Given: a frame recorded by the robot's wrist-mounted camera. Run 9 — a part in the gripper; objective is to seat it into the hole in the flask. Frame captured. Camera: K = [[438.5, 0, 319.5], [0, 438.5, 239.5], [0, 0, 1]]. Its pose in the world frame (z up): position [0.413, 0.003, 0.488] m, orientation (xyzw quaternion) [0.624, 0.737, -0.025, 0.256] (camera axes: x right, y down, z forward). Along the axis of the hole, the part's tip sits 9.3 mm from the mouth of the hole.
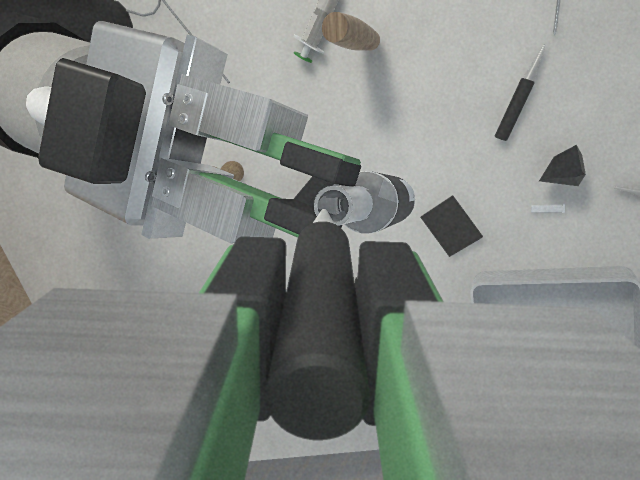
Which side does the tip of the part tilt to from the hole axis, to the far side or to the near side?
Far side
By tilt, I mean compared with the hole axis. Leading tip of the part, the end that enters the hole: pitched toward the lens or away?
Away
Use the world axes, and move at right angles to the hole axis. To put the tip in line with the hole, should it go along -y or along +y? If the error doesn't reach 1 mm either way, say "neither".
neither
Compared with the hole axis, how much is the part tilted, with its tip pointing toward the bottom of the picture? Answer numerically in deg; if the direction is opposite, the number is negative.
-14.8
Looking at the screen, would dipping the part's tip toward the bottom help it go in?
Yes
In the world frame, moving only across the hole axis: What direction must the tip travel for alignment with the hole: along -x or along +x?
-x
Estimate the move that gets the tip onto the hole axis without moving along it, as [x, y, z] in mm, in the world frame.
[-1.5, -0.1, -0.3]
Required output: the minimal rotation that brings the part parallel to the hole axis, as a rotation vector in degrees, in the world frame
[19, -10, 5]
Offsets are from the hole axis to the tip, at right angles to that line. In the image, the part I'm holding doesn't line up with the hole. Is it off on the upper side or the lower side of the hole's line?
lower
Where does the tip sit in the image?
[324, 212]
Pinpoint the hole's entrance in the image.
[333, 206]
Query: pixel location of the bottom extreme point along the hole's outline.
[334, 222]
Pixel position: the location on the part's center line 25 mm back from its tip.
[323, 237]
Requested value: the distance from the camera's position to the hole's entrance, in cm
14.8 cm
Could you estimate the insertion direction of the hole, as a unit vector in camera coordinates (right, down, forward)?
[0.32, -0.10, 0.94]
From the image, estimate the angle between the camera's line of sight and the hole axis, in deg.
17.1
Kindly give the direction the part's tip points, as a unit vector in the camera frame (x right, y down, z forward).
[0.02, -0.33, 0.95]
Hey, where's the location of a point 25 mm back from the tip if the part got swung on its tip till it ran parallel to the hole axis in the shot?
[294, 216]
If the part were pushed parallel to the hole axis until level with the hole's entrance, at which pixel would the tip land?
[332, 210]
